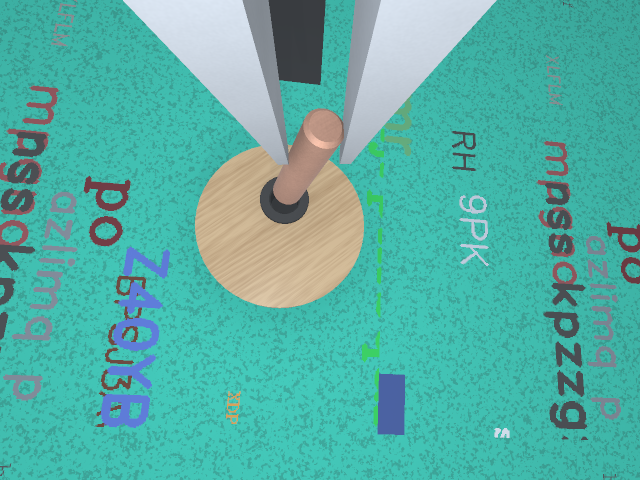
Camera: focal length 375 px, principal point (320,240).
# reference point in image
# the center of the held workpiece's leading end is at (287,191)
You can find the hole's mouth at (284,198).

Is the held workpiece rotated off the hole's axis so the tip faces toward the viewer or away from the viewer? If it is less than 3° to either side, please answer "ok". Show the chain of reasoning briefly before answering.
Tip at (287,191)
50 mm back along its center line: (309,154)
If it were straight, that would be at (289,153)
The difference has a component of 1.4 px away from the viewer
At about 2.23 px/mm, that's 1.4 / 2.23 = 0.6 mm
Its back end leans asin(0.6 / 50) = 1° that way, so its tip points toward the viewer
=> ok
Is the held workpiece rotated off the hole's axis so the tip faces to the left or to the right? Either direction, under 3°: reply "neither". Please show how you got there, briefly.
Tip at (287,191)
50 mm back along its center line: (309,154)
If it were straight, that would be at (289,153)
The difference has a component of 19.3 px to the right
At about 2.39 px/mm, that's 19.3 / 2.39 = 8.1 mm
Its back end leans asin(8.1 / 50) = 9° that way, so its tip points to the left
=> left
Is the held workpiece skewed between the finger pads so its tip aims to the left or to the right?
left
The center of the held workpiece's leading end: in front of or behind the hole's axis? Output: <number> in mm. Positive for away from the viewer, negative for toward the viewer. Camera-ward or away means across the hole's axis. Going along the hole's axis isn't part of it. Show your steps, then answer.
Tip at (287,191), hole at (284,198)
Gap along the axis ≈ 7.8 mm
Pushed straight in, it lands at (286,195)
Its miss has a component of 3.1 px away from the viewer
Scale that way ≈ 1.69 px/mm
Offset = 3.1 / 1.69 = 1.8 mm
=> +1.8
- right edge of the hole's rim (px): (298,199)
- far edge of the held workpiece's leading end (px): (287,180)
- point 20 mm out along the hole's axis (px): (285,187)
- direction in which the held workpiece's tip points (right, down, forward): [-0.27, 0.19, 0.94]
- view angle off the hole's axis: 17°
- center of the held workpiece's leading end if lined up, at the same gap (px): (284,194)
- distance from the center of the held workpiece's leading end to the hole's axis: 2.1 mm
